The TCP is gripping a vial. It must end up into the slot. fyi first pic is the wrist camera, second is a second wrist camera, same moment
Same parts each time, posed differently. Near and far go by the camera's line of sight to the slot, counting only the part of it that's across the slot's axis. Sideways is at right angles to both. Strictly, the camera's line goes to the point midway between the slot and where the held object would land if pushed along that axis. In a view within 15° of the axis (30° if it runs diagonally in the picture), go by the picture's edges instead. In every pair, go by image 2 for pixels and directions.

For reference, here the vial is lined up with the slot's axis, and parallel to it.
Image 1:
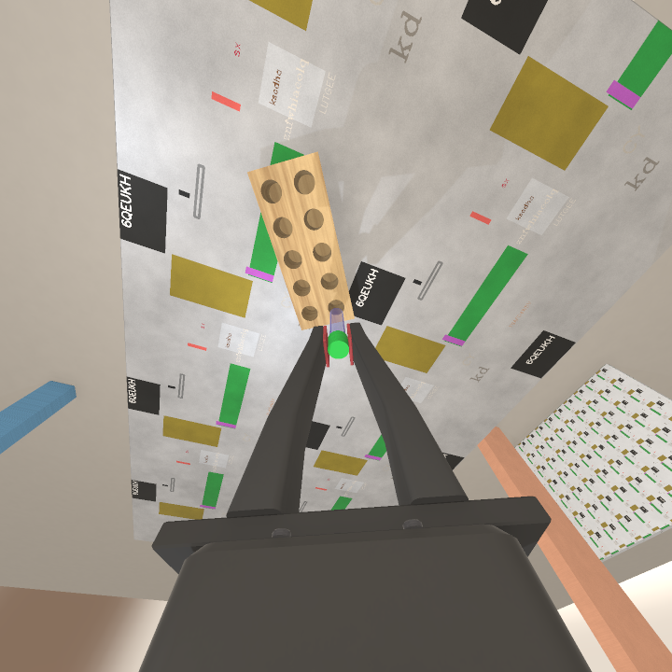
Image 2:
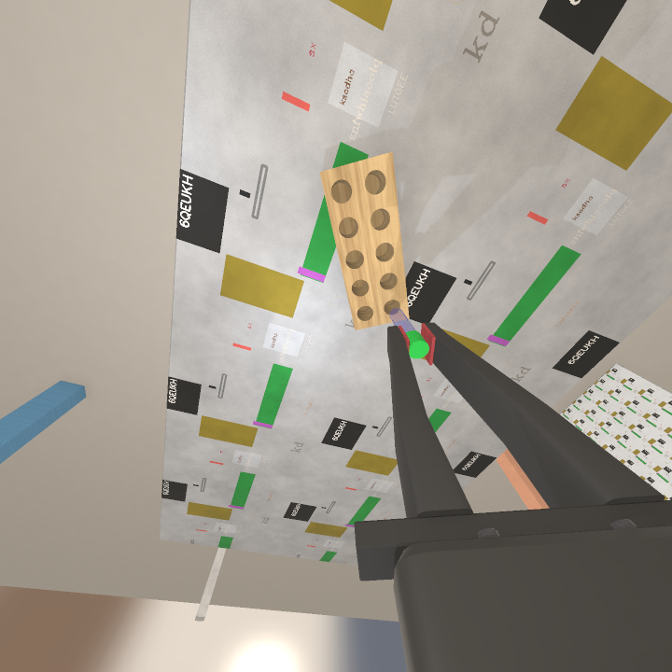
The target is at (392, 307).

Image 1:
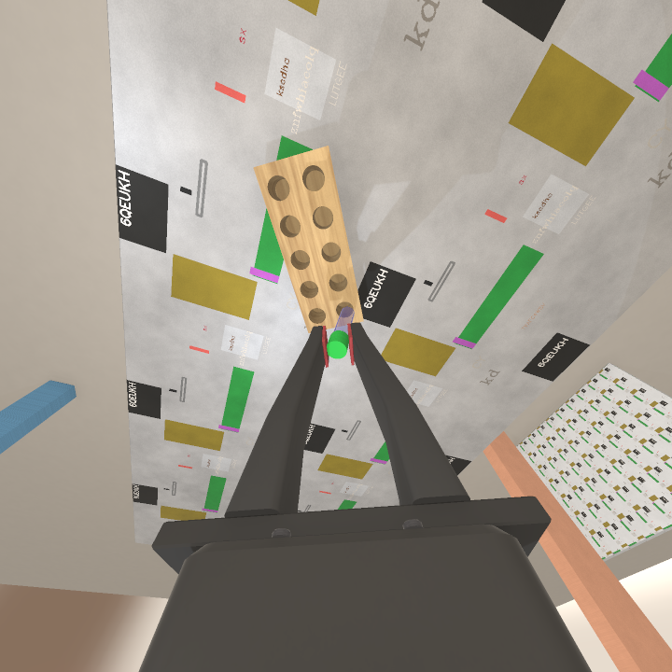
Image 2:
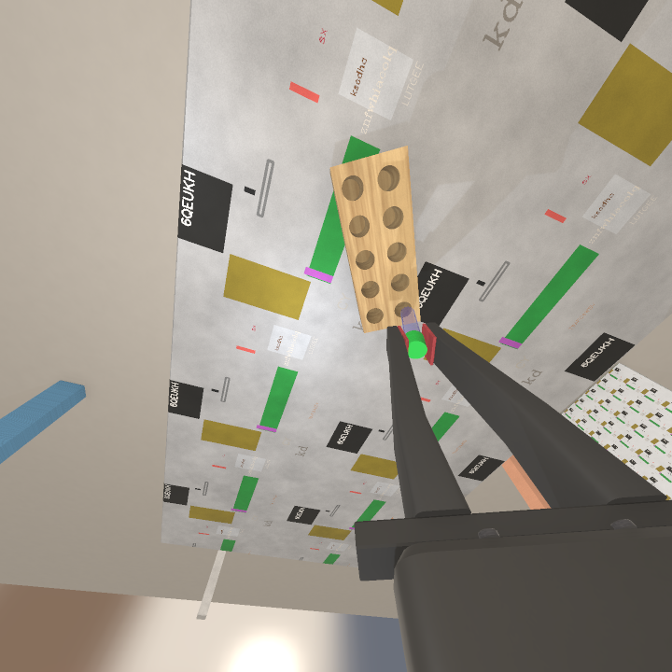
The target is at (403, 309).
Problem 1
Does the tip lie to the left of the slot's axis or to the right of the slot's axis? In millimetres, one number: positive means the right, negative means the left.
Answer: 2

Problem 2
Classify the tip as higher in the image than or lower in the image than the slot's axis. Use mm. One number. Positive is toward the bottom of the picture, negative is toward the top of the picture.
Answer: 0

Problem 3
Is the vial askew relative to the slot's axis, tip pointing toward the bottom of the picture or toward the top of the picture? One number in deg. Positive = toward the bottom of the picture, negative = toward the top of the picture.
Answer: -1
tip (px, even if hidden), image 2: (407, 312)
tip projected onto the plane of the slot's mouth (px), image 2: (405, 310)

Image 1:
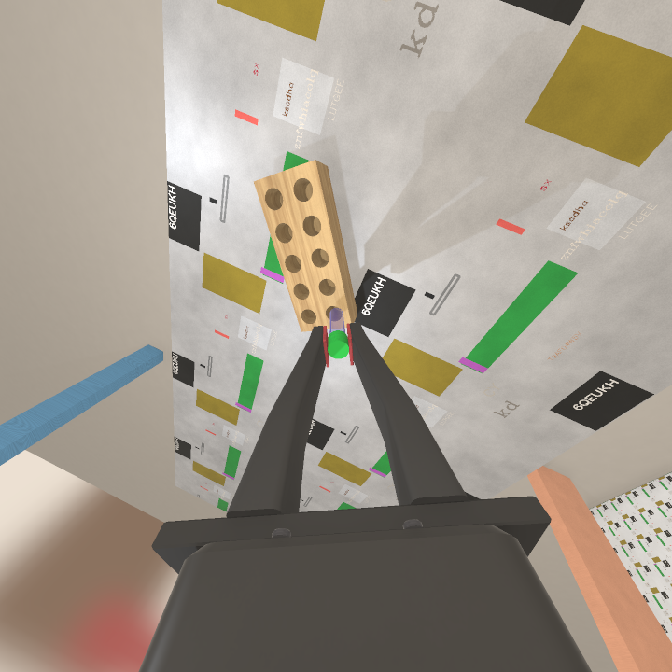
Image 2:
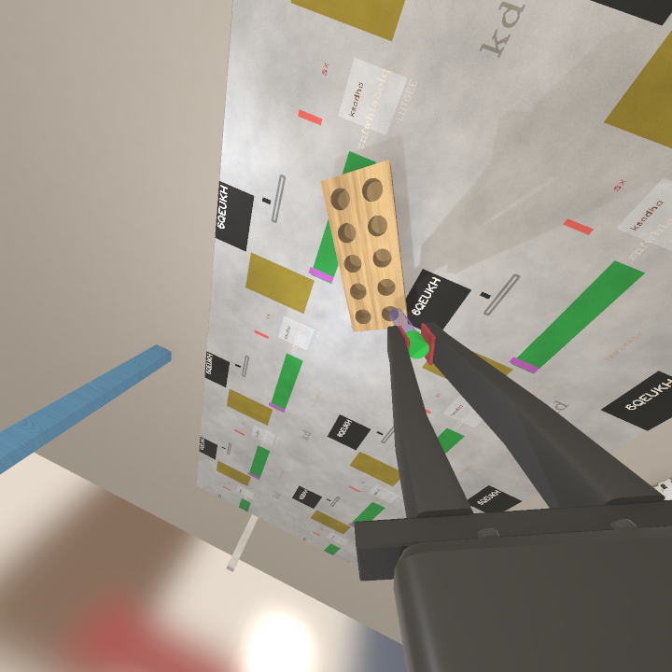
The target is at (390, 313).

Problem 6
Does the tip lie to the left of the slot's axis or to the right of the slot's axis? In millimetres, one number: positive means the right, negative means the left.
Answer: 5

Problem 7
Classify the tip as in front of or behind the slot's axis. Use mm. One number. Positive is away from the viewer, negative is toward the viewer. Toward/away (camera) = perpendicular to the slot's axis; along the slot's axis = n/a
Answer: -5
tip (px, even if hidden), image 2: (395, 313)
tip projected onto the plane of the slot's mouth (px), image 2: (396, 309)

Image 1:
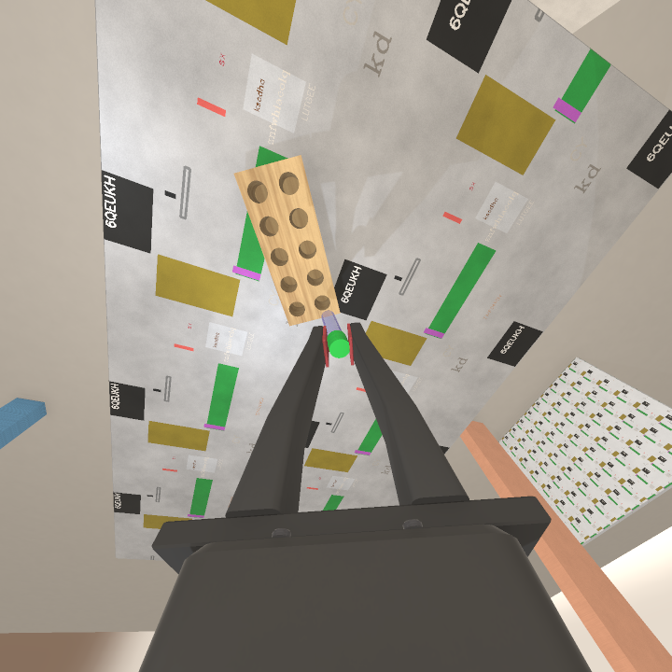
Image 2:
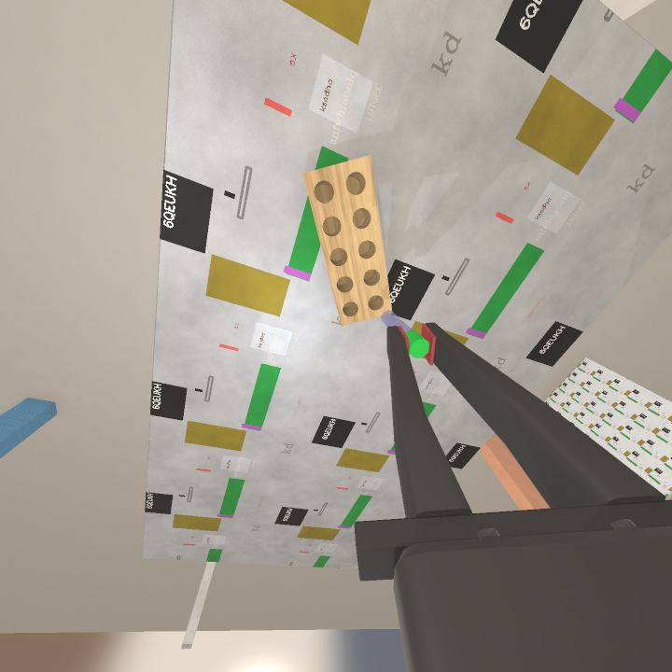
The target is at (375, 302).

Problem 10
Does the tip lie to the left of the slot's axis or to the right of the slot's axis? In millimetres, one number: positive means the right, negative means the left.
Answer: 4

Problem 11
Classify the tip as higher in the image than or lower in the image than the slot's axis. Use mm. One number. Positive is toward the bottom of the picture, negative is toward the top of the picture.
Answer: 3

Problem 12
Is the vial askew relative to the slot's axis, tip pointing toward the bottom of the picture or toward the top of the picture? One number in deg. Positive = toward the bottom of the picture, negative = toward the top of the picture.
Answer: 2
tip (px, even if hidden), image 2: (387, 316)
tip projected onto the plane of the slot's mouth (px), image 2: (379, 305)

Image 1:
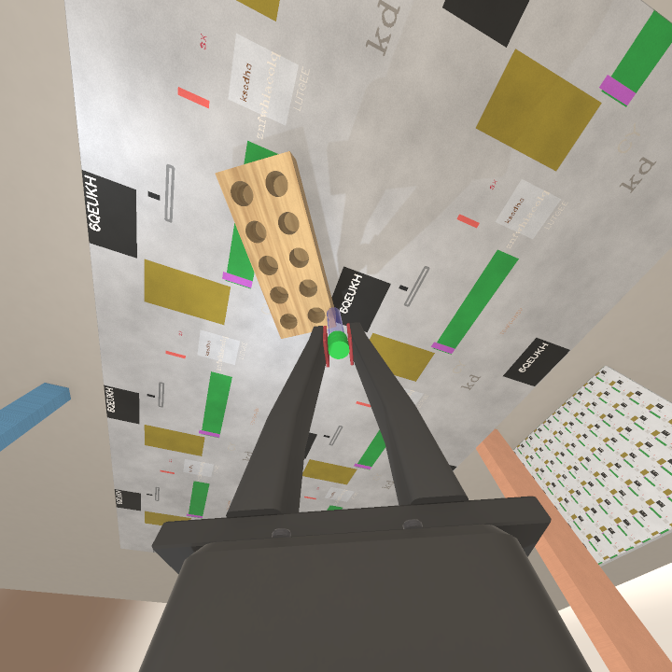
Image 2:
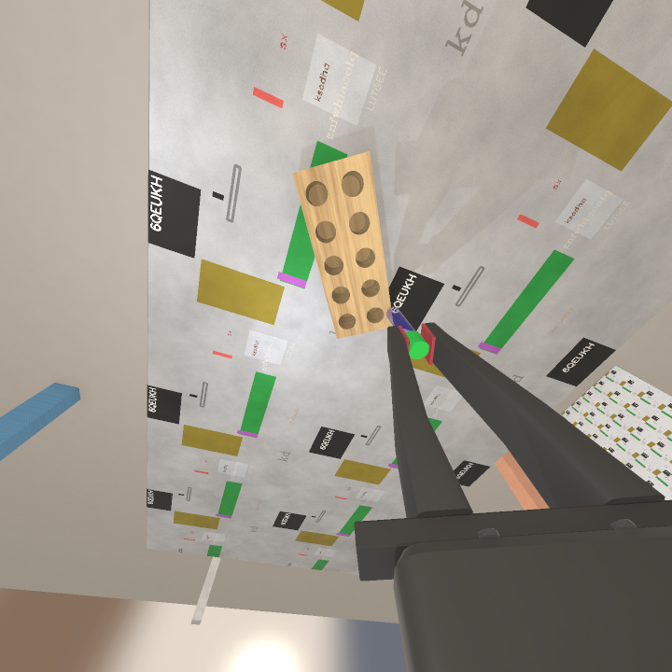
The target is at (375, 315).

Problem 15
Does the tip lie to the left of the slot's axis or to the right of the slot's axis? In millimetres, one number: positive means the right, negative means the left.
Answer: 15

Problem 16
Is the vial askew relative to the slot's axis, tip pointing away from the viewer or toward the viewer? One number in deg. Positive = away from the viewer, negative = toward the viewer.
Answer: -2
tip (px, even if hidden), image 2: (392, 313)
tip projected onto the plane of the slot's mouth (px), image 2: (392, 312)
